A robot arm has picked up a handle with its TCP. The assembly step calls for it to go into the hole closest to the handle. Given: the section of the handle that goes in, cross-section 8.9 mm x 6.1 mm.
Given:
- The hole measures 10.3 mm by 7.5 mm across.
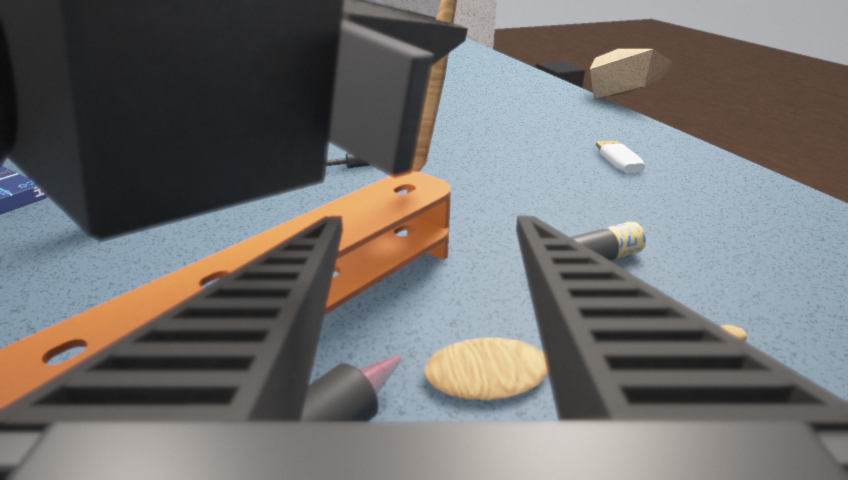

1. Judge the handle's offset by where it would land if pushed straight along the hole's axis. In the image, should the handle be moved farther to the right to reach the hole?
No

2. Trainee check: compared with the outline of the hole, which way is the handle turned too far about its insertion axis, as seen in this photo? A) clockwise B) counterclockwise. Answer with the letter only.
A

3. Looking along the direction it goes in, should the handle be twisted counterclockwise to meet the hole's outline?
Yes.

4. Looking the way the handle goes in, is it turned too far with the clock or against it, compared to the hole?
With it

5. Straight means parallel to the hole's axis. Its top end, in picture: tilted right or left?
right

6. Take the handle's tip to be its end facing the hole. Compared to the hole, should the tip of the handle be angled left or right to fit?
Right.

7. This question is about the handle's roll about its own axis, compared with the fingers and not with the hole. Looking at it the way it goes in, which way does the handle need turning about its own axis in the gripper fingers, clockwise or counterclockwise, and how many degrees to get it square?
30° counterclockwise

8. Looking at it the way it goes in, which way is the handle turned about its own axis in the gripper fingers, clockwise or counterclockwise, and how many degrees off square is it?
30° clockwise

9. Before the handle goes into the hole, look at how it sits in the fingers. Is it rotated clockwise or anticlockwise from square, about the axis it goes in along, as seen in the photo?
It's rotated clockwise from square.
